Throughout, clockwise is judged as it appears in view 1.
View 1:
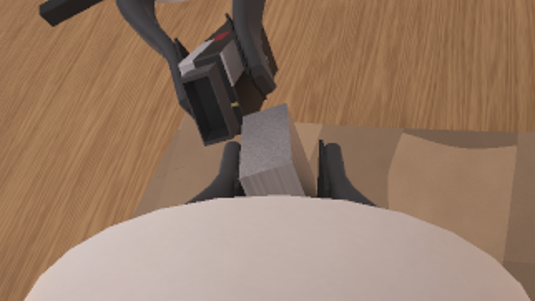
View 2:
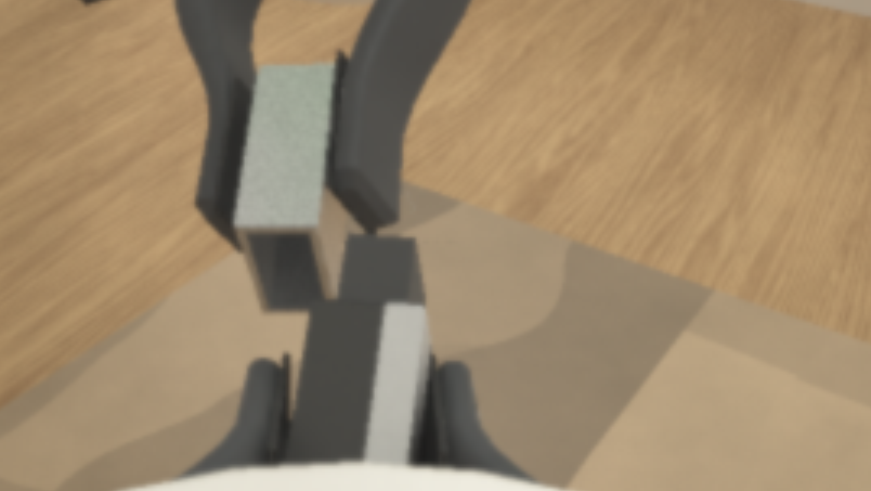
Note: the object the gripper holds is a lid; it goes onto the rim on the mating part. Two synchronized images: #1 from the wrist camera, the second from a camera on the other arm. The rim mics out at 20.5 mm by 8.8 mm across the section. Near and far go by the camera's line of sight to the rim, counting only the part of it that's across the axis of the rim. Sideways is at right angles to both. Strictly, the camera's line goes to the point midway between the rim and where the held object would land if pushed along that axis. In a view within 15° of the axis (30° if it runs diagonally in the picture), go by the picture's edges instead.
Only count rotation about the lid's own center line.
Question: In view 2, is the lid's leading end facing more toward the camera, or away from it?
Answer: Toward
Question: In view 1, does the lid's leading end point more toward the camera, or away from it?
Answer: Away
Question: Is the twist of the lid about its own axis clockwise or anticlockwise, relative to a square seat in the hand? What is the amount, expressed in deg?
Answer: Anticlockwise, 19.6°
